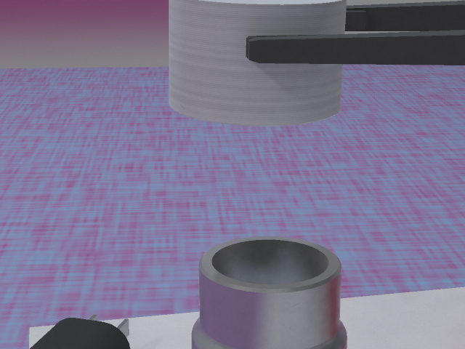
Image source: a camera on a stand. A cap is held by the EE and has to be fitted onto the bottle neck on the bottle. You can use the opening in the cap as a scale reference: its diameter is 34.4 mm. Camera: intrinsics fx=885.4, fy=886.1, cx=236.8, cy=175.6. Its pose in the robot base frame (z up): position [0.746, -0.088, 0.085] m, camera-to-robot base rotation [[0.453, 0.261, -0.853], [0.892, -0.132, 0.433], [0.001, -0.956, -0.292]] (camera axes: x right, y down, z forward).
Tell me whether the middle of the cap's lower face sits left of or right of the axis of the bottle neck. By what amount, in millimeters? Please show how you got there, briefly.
Leading end at (254,105), bottle neck at (270,260)
Gap along the axis ≈ 37.5 mm
Pushed straight on, it lands at (253,262)
Its miss has a component of 16.8 px left
Scale that way ≈ 4.28 px/mm
Offset = 16.8 / 4.28 = 3.9 mm
So: 3.9 mm left
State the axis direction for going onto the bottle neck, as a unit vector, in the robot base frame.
[0.00, 0.00, -1.00]
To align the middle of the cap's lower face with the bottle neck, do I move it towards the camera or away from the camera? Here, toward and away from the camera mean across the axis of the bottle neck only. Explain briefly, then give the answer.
Leading end at (254,105), bottle neck at (270,260)
Gap along the axis ≈ 37.5 mm
Pushed straight on, it lands at (253,262)
Its miss has a component of 2.4 px towards the camera
Scale that way ≈ 1.64 px/mm
Offset = 2.4 / 1.64 = 1.5 mm
So: away
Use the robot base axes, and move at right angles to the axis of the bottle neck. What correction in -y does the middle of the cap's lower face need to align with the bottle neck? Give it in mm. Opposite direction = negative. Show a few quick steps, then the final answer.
Move right ≈ 3.9 mm, along [0.48, 0.88, 0.00]
Move away from the camera ≈ 1.5 mm, along [-0.88, 0.48, 0.00]
y: 3.9 × 0.88 + 1.5 × 0.48 = 4.2 mm
So: -4.2
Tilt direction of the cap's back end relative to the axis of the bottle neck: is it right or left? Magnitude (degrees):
1° right
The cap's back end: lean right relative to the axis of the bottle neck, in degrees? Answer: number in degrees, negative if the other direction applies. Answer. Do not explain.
1
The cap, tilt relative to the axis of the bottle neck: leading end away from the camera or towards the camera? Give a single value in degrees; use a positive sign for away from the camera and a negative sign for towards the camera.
1
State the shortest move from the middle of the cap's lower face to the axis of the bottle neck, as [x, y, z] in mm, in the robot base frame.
[0.6, 4.1, 0.0]
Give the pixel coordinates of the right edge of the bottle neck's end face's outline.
(338,261)
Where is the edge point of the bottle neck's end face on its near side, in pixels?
(270,288)
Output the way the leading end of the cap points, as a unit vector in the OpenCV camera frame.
[-0.02, 0.95, 0.30]
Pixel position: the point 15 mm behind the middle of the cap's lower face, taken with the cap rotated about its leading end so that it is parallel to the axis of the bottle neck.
(254,37)
